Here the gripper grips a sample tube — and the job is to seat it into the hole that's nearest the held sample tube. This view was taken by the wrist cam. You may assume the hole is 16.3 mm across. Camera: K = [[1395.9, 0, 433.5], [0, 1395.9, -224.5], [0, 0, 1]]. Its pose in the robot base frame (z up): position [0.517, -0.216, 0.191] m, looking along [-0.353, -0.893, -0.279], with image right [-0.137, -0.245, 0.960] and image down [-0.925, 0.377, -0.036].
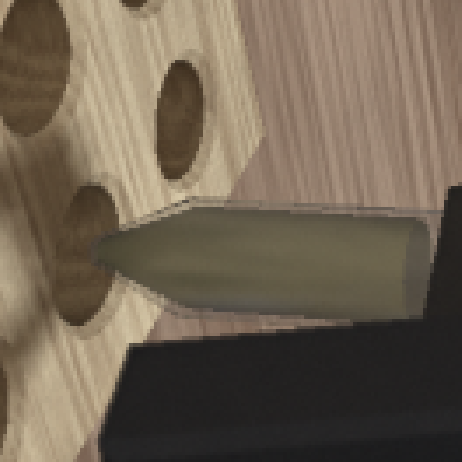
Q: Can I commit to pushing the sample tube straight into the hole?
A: Yes. It's lined up and straight, so slide it straight in.
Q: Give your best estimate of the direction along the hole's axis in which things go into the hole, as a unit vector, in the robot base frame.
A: [0.00, 0.00, -1.00]
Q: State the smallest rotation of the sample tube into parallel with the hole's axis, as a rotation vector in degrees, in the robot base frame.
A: [0, 0, 0]
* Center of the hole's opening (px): [96, 254]
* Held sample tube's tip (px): [95, 250]
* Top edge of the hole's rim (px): [106, 183]
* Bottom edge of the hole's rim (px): [86, 327]
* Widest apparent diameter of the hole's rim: 144 px
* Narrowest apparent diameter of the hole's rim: 67 px
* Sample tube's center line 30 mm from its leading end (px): [332, 265]
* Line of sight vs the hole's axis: 61 deg
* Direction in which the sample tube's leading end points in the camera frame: [-0.96, 0.04, 0.28]
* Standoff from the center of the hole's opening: 0 mm
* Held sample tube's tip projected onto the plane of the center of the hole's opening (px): [94, 250]
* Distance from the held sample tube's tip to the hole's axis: 1 mm
